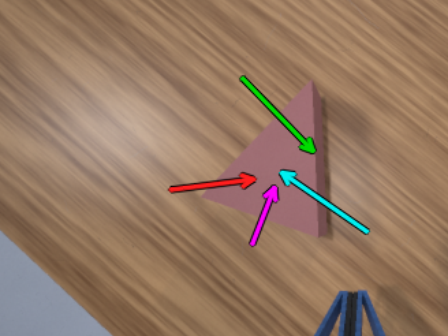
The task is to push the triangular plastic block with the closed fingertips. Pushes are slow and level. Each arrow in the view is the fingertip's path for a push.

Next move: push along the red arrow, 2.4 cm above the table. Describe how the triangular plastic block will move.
It slides, and turns counterclockwise by about 10° (seen from above).
